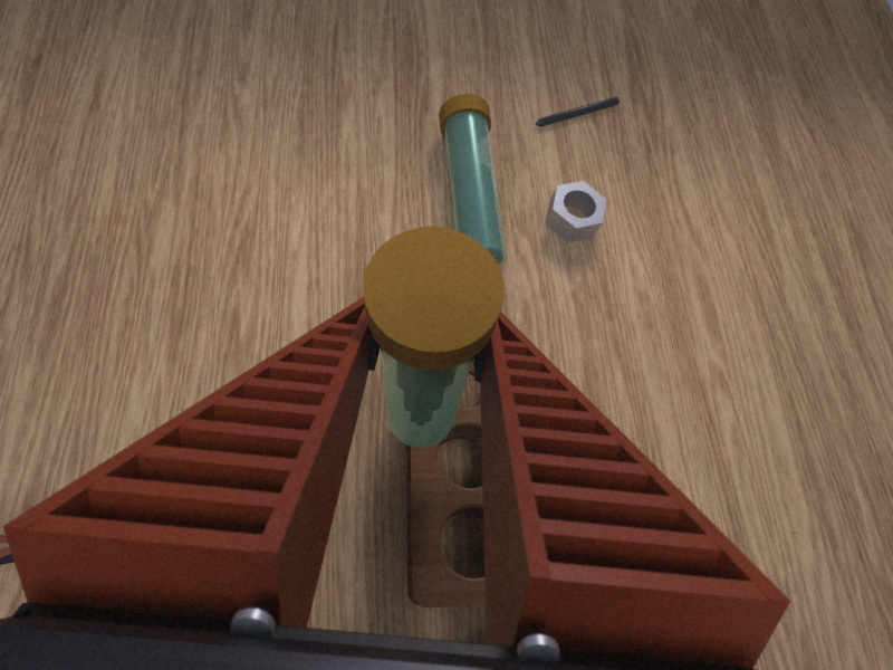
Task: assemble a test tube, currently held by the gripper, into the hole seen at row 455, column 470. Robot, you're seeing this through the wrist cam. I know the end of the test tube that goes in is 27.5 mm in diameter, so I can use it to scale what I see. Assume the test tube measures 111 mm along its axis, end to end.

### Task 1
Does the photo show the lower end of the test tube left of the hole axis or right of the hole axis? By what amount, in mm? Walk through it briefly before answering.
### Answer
Tip at [420, 414], hole at [470, 455]
Gap along the axis ≈ 23.5 mm
Pushed straight in, it lands at [415, 428]
Its miss has a component of 54.4 px left
Scale that way ≈ 2.24 px/mm
Offset = 54.4 / 2.24 = 24.3 mm
Answer: Left, 24.3 mm
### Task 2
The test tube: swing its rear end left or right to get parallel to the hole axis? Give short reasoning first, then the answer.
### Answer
Tip at [420, 414]
50 mm back along its center line: [424, 373]
If it were straight, that would be at [434, 373]
The difference has a component of 9.6 px left
At about 3.02 px/mm, that's 9.6 / 3.02 = 3.2 mm
Its rear end leans asin(3.2 / 50) = 4° that way, so its tip points right
Answer: Right
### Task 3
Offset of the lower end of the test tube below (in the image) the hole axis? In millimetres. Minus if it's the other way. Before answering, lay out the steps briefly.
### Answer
Tip at [420, 414], hole at [470, 455]
Gap along the axis ≈ 23.5 mm
Pushed straight in, it lands at [415, 428]
Its miss has a component of 25.0 px up in the image
Scale that way ≈ 2.24 px/mm
Offset = 25.0 / 2.24 = 11.2 mm
Answer: -11.2
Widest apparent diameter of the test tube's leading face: 60 px
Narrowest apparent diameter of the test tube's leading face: 58 px
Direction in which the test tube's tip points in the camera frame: [-0.07, 0.39, 0.92]
